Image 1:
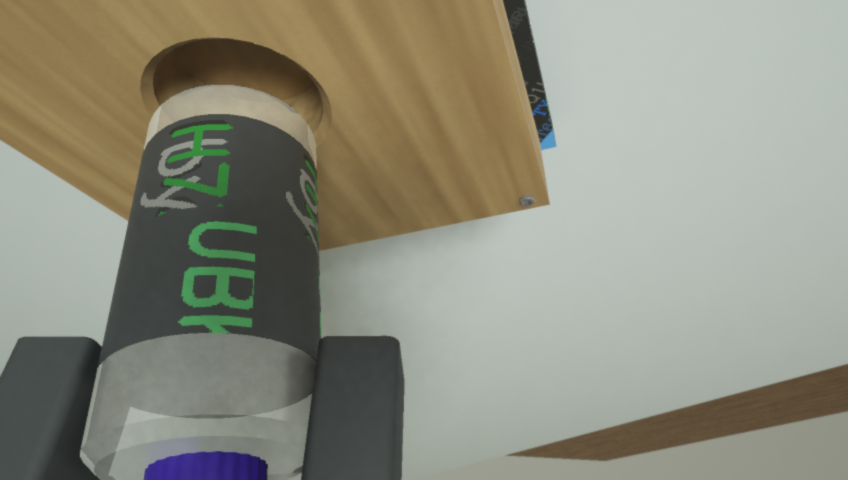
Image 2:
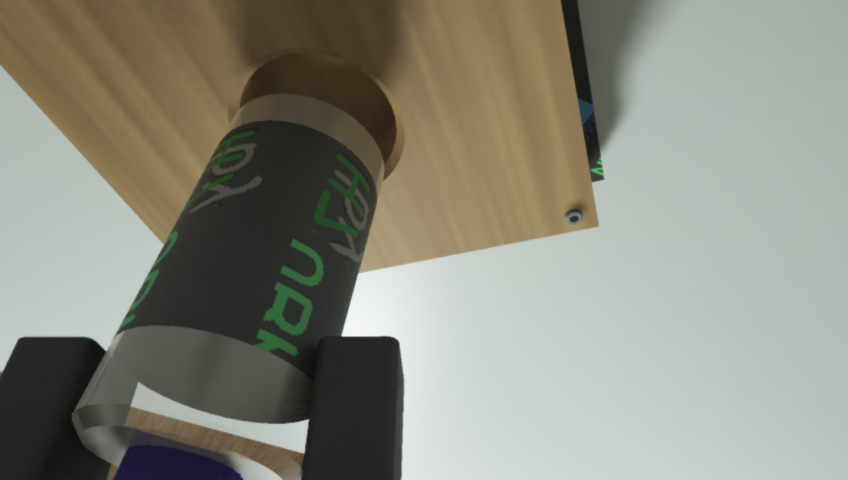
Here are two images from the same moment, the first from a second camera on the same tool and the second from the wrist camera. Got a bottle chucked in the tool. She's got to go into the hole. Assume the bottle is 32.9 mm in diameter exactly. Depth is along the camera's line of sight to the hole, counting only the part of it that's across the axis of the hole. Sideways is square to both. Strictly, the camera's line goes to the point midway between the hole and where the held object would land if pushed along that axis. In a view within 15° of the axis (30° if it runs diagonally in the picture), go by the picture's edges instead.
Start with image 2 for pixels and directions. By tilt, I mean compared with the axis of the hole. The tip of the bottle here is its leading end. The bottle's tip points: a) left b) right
b
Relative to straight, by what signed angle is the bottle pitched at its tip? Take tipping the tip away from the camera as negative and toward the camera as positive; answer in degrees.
+8°
